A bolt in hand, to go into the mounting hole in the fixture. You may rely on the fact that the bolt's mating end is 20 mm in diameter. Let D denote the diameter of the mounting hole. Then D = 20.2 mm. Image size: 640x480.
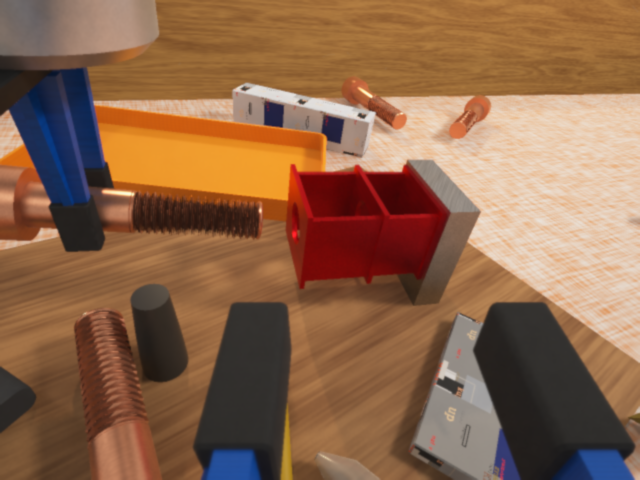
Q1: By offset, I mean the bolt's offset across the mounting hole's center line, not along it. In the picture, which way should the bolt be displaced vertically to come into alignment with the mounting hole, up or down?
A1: Down

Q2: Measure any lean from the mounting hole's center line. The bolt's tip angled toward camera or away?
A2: away

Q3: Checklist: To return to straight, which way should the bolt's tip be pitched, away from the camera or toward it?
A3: The tip should be pitched 3.4° toward the camera.

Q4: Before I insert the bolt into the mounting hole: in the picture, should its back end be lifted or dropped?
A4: Dropped

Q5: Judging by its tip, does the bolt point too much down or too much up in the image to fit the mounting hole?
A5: down

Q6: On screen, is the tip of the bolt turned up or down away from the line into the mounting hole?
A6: down
